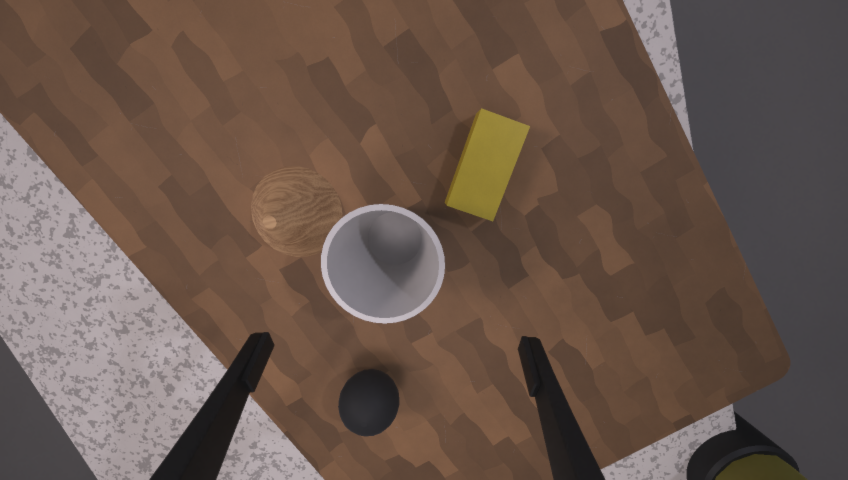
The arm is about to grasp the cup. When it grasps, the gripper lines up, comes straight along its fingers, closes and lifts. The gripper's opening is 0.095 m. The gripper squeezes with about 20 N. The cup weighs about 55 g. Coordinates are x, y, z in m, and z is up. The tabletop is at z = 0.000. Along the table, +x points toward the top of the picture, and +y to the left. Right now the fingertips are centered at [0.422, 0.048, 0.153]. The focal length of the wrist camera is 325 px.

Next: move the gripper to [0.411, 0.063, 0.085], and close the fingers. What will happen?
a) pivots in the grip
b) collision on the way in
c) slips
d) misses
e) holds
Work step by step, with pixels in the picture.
Open fingertips: [302, 296] and [462, 299]
Their height above the table: 0.085 m
Way in: clear.
Between the pads: nothing. They close 0.002 m short of it.
Answer: d

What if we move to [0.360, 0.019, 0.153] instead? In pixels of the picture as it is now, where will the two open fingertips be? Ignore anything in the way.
[356, 471] and [579, 474]

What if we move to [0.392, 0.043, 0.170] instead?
[272, 439] and [541, 443]

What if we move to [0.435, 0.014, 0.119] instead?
[373, 276] and [572, 279]

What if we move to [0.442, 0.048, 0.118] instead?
[301, 262] and [501, 265]

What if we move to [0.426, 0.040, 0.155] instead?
[291, 331] and [545, 335]

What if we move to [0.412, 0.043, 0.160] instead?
[280, 372] and [537, 376]

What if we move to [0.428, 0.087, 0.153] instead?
[169, 322] and [419, 326]

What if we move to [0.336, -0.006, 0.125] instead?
[416, 462] and [597, 465]
